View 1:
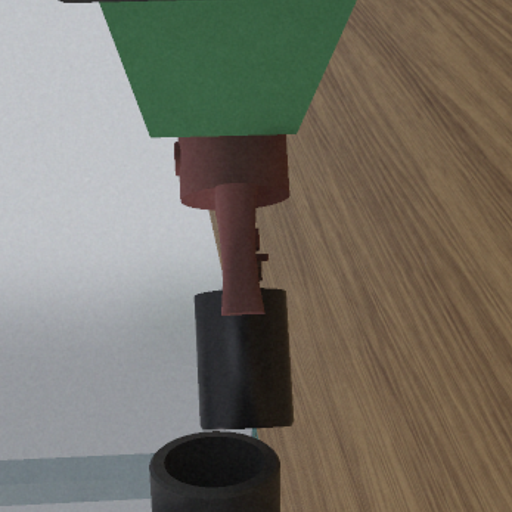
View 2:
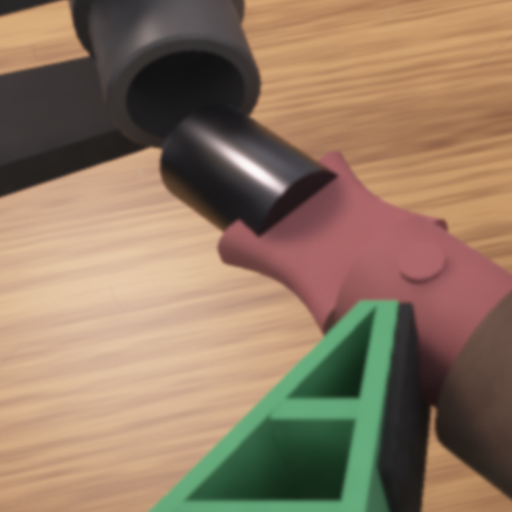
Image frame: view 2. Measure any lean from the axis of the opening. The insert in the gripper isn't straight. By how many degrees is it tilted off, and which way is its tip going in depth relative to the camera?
2°, tip away from the camera

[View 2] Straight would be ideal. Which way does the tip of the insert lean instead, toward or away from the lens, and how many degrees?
Away from the lens, 2°

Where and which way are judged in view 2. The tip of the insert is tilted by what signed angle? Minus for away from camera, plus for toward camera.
-2°

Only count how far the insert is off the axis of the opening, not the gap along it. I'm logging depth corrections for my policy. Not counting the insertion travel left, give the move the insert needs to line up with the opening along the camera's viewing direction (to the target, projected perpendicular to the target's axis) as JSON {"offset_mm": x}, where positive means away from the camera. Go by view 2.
{"offset_mm": -4.0}

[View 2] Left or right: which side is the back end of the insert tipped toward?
Right

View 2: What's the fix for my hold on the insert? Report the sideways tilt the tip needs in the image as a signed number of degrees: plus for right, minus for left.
26°

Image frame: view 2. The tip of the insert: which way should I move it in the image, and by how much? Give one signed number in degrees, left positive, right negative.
-26°
